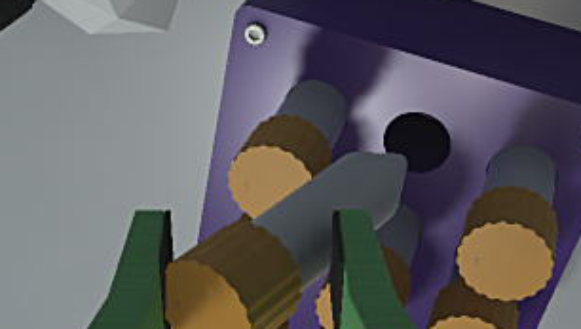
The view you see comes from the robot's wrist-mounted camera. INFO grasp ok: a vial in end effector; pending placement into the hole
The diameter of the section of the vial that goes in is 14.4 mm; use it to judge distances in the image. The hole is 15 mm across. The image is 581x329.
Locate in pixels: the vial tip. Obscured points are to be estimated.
(399, 162)

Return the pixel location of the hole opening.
(416, 142)

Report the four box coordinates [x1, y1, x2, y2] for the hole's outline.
[383, 111, 450, 172]

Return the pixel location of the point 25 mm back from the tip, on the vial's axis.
(330, 215)

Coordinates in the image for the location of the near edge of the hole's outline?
(428, 114)

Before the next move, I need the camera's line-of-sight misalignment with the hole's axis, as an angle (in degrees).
29.0

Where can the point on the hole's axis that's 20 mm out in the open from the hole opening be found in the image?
(399, 187)

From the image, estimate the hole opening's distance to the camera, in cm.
21.9 cm

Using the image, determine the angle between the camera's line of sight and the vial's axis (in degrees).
37.2

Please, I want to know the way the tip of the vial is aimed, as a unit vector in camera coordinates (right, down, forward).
[0.59, -0.44, 0.68]

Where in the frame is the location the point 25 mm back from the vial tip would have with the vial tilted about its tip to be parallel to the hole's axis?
(371, 230)

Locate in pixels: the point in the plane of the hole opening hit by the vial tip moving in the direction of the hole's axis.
(422, 105)

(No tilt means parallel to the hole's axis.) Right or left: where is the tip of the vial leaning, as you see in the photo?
right

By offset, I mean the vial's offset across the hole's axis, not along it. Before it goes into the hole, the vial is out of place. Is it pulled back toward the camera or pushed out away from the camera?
Pulled back

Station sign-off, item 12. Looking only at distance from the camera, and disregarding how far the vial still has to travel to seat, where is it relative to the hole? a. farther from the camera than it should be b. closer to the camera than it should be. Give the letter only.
b

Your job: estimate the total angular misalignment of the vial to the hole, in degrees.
18.2
